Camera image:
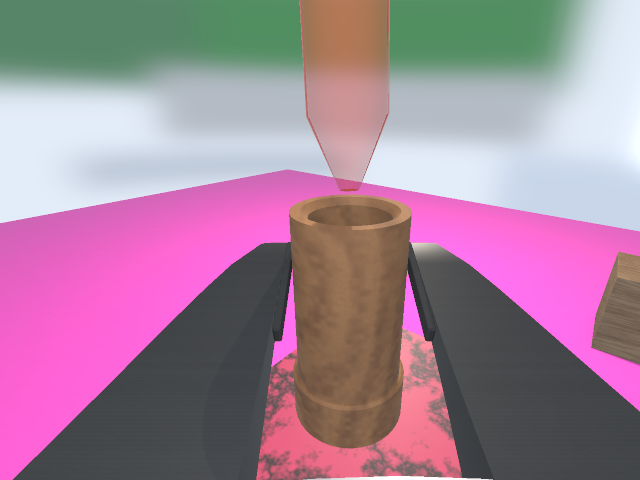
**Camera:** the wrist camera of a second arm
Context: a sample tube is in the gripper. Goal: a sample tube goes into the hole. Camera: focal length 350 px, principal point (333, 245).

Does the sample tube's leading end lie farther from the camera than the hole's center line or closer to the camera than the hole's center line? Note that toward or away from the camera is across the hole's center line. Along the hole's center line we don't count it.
farther
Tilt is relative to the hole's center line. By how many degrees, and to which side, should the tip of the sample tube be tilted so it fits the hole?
2° to the left
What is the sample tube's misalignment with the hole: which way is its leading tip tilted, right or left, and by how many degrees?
Right, 2 degrees
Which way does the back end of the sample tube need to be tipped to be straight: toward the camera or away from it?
The back end needs to be tipped toward the camera.
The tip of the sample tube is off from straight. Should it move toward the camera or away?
away
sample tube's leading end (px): (349, 189)
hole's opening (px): (350, 209)
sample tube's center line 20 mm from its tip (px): (347, 110)
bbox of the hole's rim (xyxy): [307, 198, 393, 223]
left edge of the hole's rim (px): (307, 209)
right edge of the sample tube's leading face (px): (359, 189)
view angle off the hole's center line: 73 degrees
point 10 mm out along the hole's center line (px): (350, 171)
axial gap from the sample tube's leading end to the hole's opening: 4.3 mm
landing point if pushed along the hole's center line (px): (349, 205)
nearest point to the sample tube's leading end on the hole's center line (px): (350, 193)
